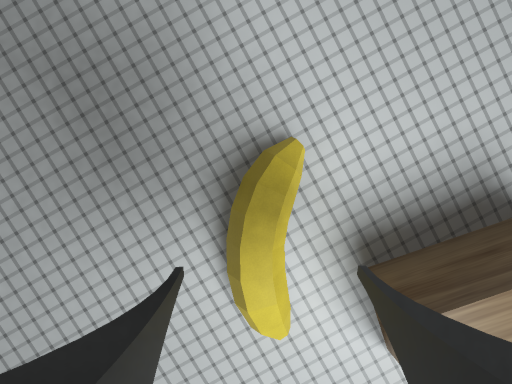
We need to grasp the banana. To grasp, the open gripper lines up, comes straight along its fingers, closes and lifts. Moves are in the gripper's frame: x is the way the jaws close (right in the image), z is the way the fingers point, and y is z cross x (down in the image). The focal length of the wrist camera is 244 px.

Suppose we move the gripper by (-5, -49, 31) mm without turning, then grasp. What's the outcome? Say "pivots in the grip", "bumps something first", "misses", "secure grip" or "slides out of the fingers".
misses

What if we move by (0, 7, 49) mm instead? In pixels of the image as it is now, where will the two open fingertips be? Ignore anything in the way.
(205, 230) and (322, 229)

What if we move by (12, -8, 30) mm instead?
(220, 219) and (358, 219)

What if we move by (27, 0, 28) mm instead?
(250, 236) and (386, 235)

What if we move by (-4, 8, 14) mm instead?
(183, 266) and (333, 265)
